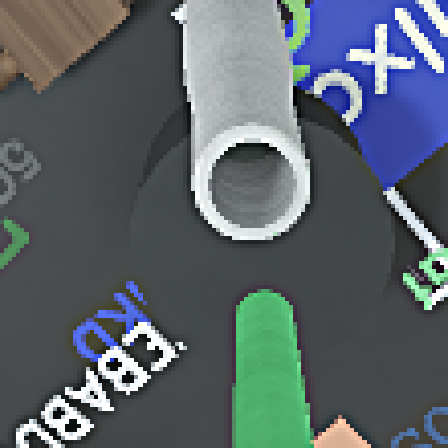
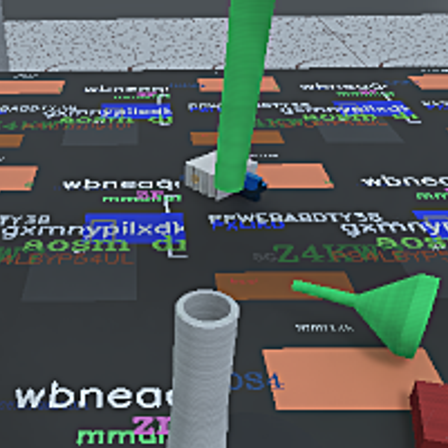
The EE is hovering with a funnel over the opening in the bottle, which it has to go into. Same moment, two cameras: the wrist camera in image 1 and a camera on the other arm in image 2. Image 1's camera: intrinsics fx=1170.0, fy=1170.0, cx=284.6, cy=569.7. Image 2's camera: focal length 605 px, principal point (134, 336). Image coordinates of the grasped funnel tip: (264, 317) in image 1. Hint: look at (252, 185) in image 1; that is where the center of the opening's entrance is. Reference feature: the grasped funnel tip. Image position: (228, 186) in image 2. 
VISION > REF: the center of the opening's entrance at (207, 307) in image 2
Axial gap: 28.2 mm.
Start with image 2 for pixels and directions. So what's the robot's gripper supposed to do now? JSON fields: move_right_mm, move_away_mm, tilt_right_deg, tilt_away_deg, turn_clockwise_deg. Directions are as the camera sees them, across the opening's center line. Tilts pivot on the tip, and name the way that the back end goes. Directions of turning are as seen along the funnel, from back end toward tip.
{"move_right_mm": -2.4, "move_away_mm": -3.8, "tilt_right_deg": -2, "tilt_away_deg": -2, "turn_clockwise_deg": 0}
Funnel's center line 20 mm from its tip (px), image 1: (271, 418)
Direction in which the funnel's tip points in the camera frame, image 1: [-0.05, -0.64, 0.77]
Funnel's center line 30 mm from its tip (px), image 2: (249, 24)
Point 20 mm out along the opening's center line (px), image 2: (212, 230)
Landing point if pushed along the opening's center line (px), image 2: (218, 298)
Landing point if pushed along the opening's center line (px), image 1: (253, 221)
